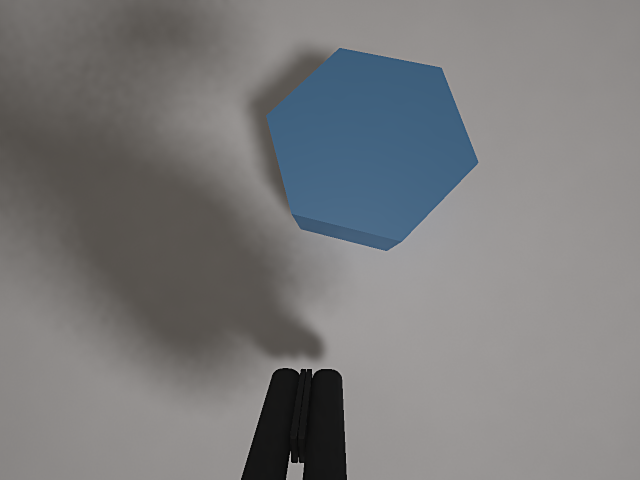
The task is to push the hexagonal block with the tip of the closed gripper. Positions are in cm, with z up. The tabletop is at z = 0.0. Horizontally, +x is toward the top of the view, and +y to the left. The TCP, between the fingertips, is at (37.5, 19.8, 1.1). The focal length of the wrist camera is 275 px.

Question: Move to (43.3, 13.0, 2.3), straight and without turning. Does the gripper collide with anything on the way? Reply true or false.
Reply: false

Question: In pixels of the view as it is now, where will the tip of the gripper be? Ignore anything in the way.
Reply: (500, 215)

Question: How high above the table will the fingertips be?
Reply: 2.3 cm
